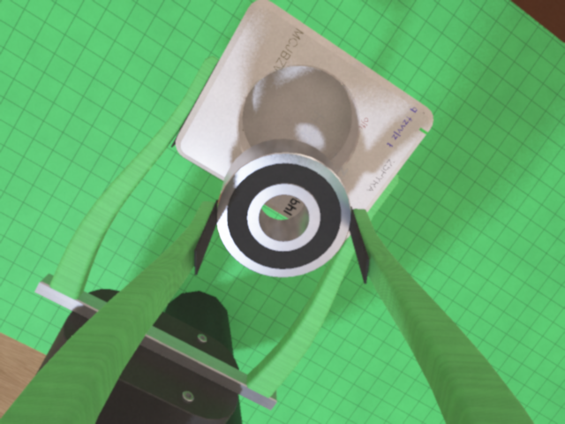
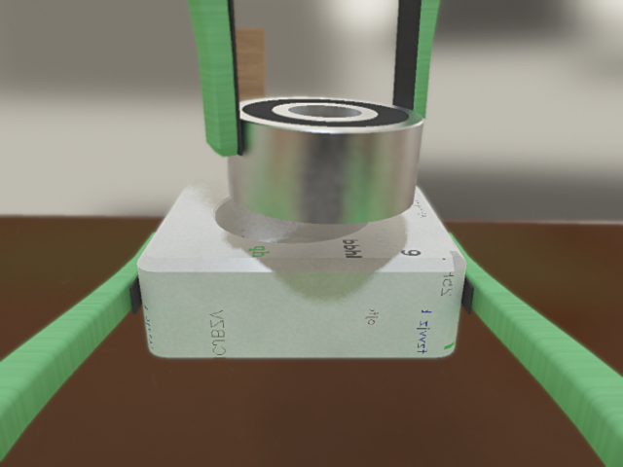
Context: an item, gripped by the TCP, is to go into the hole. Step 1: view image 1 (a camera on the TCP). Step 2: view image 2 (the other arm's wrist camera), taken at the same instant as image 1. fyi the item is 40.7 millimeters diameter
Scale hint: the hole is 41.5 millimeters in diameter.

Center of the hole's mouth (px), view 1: (298, 128)
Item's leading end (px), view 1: (282, 198)
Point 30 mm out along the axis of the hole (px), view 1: (300, 150)
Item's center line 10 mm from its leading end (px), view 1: (283, 209)
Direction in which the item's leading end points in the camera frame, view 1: [-0.02, -0.36, 0.93]
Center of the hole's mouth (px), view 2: (292, 209)
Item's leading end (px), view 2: (320, 190)
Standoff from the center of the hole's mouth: 12.7 mm
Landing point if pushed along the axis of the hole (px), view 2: (319, 242)
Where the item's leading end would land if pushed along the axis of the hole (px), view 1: (282, 186)
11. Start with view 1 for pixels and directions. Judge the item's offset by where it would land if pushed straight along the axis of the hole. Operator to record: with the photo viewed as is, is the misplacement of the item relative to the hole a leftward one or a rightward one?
Leftward
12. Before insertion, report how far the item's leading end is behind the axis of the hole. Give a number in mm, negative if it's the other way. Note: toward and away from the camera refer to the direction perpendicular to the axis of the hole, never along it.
20.6
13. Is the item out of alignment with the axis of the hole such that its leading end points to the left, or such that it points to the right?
Left
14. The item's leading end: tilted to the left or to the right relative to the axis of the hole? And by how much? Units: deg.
Left, 2°
